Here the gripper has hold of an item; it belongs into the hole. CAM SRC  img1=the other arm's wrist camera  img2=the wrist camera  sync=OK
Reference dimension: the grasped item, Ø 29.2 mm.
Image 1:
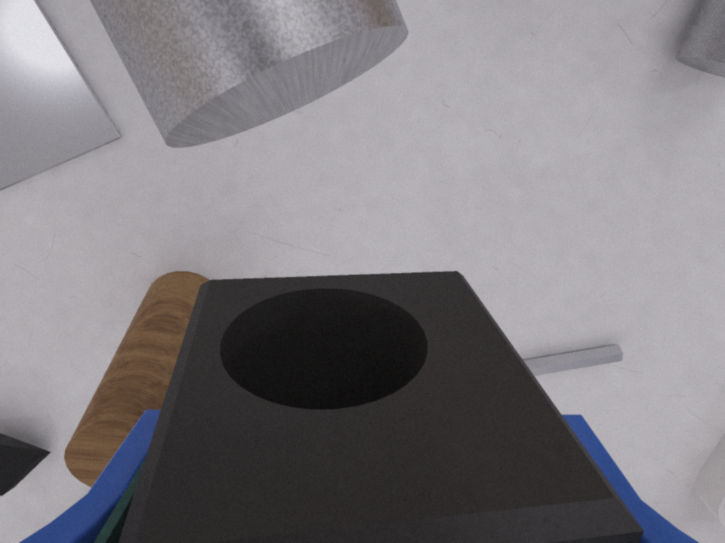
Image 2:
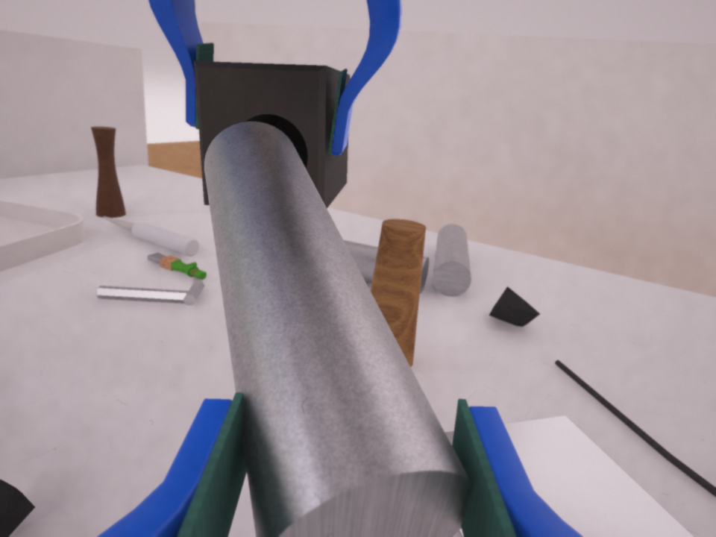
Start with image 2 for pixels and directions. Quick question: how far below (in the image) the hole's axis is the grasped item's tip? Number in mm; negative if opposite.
1.7
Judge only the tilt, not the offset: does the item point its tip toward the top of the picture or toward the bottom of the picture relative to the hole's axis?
up
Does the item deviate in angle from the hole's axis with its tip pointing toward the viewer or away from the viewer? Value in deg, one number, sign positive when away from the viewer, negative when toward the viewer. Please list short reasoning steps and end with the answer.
Tip at [252, 167]
50 mm back along its center line: [281, 255]
If it were straight, that would be at [181, 197]
The difference has a component of 54.1 px toward the viewer
At about 4.11 px/mm, that's 54.1 / 4.11 = 13.2 mm
Its tail end leans asin(13.2 / 50) = 15° that way, so its tip points away from the viewer
So: 15
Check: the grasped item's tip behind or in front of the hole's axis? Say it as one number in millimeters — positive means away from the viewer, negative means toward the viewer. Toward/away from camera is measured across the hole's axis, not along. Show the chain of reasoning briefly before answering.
Image 2: tip at [252, 167], hole at [269, 154]
Image 1: tip at [289, 92], hole at [325, 337]
Let g be the gap along the axis, d the offset away from image 2's camera, and s the offset downward in image 2
s ≈ 1.7 mm
In image 2 it looks 6.4 mm out along the axis: 0.3 g + 0.95 d - 0.01 s = 6.4
In image 1 it looks 27.4 mm out along the axis: 0.82 g + 0.27 d + 0.5 s = 27.4
Solving: g = 33.7 mm, d = -3.9 mm
So: -3.9
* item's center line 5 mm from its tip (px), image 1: [268, 49]
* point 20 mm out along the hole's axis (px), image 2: [253, 161]
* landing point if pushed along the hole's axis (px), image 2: [280, 155]
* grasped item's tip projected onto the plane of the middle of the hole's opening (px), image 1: [297, 338]
